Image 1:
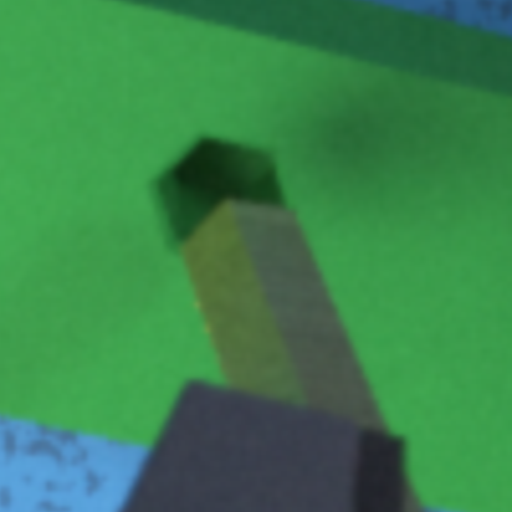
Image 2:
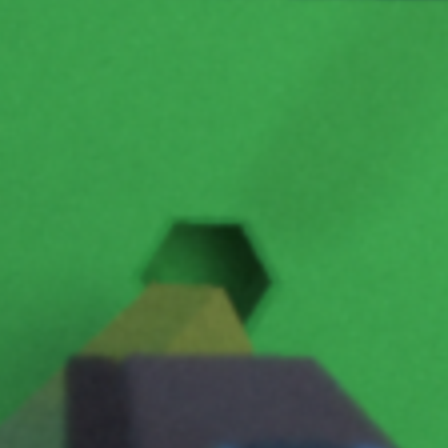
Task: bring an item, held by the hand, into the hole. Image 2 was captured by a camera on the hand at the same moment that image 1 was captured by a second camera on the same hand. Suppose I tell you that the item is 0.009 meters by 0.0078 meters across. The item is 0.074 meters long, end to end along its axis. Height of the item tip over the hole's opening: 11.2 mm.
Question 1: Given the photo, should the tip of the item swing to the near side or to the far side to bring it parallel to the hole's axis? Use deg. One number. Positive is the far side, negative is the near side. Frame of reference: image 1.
3
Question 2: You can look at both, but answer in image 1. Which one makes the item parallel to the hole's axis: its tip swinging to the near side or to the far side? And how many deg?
3 degrees to the far side
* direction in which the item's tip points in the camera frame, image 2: [0.26, -0.19, 0.95]
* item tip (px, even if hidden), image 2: [187, 341]
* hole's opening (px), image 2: [205, 282]
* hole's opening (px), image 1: [222, 201]
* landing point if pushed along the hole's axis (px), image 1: [242, 184]
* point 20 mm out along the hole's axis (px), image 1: [225, 332]
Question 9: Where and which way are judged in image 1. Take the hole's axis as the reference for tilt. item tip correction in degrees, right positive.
10
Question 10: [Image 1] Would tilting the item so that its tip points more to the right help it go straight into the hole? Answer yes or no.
yes
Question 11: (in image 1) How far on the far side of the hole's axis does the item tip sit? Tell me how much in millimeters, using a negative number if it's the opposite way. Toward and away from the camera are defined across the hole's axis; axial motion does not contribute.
-1.2
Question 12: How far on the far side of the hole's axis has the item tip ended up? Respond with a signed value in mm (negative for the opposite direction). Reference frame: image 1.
-1.2
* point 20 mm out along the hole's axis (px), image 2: [201, 352]
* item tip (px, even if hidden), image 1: [244, 254]
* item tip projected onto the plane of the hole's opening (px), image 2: [190, 303]
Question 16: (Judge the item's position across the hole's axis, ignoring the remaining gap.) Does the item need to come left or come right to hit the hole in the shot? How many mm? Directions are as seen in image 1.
Left, 1.4 mm
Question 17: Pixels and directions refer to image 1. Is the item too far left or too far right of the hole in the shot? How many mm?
Right, 1.4 mm
